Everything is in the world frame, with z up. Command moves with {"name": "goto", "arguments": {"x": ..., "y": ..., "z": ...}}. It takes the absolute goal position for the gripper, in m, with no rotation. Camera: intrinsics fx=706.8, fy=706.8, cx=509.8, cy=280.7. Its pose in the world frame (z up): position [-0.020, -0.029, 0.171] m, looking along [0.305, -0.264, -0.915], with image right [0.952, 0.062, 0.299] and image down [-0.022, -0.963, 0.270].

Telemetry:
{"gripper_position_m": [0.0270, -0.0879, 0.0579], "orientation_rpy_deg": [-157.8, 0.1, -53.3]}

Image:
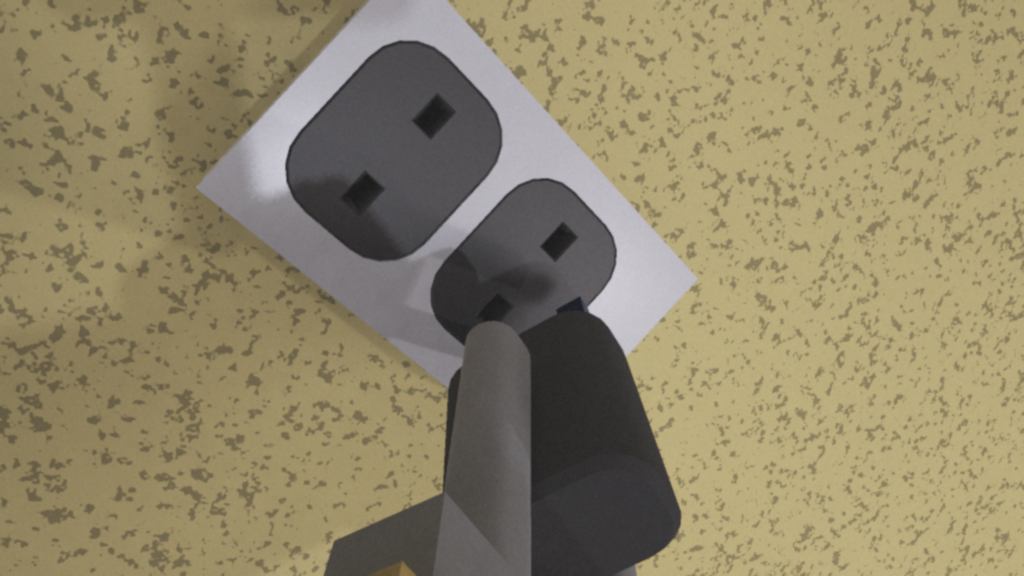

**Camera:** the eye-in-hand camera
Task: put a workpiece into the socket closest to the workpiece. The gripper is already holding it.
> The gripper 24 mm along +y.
{"name": "goto", "arguments": {"x": 0.0270, "y": -0.0639, "z": 0.0579}}

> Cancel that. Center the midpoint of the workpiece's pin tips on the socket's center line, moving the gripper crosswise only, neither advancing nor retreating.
{"name": "goto", "arguments": {"x": 0.0268, "y": -0.0761, "z": 0.0579}}
